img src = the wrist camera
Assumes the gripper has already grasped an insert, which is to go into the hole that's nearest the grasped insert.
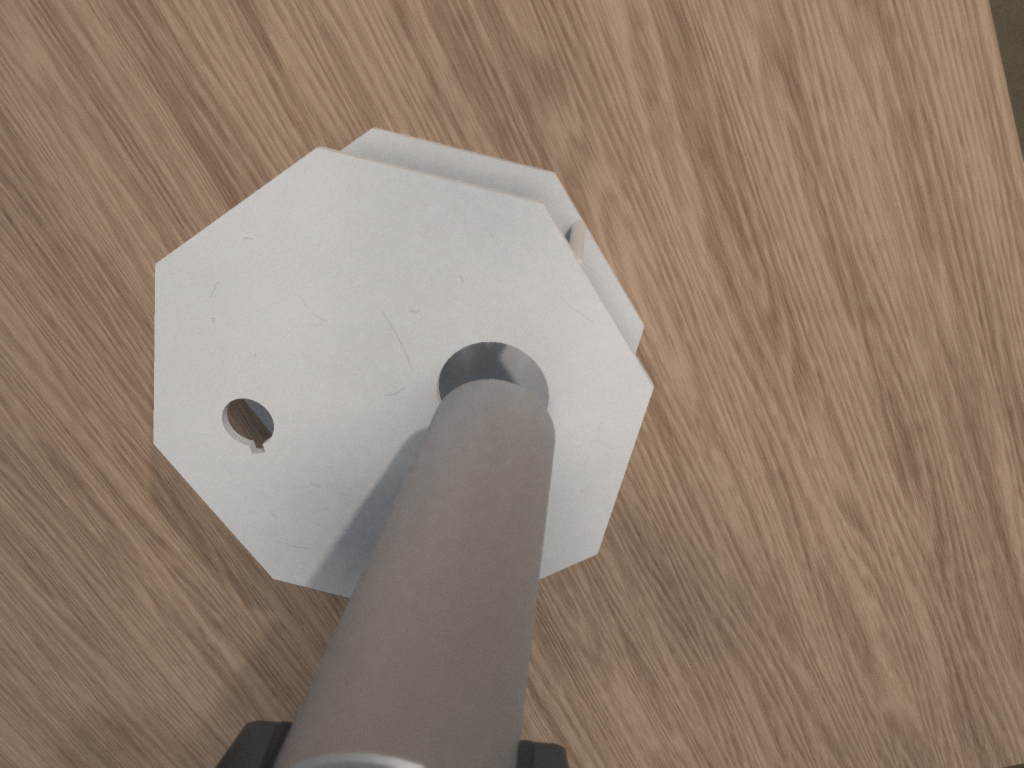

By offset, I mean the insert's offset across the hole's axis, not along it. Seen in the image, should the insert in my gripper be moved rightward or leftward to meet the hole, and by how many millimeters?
Leftward, 4 mm
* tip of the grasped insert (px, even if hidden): (493, 435)
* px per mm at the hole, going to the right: 3.2
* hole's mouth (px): (492, 394)
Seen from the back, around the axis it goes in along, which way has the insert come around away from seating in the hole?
Clockwise
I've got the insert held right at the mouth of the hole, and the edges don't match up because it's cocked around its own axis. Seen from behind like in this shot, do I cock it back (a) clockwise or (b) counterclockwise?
b
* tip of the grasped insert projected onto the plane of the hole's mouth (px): (504, 395)
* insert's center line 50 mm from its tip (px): (463, 543)
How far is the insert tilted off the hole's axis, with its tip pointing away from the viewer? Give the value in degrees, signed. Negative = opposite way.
0.0
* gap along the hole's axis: 26 mm
